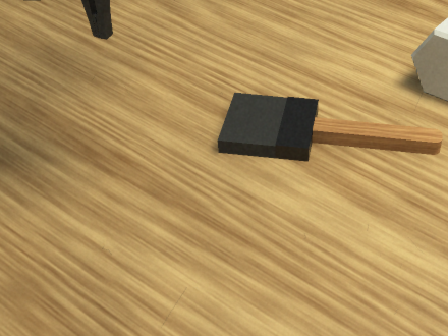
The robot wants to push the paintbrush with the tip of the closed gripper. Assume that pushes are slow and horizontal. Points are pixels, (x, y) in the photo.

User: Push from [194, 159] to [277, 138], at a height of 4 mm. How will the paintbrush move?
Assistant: It slides, and turns clockwise by about 15° (seen from above).
